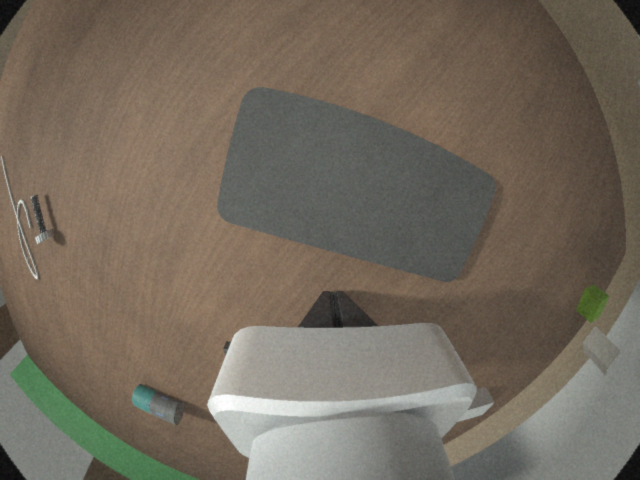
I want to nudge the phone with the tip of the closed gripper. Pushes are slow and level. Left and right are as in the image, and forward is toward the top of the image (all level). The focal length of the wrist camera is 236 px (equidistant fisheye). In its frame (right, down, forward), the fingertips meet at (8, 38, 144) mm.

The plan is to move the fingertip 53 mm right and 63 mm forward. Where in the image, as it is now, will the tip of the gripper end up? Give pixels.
(427, 203)

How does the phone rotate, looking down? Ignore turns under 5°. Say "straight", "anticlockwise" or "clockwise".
anticlockwise

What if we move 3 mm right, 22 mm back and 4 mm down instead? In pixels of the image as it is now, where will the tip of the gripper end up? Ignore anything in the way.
(335, 323)

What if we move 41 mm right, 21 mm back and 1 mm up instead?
(390, 324)

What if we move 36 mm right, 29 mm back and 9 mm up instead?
(385, 341)
